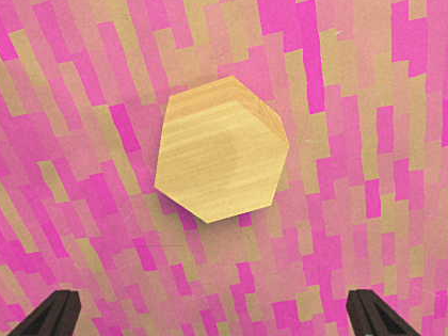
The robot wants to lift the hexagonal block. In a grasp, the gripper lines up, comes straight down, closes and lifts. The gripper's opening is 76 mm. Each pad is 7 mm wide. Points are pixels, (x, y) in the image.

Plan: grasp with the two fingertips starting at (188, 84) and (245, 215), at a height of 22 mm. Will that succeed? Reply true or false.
true
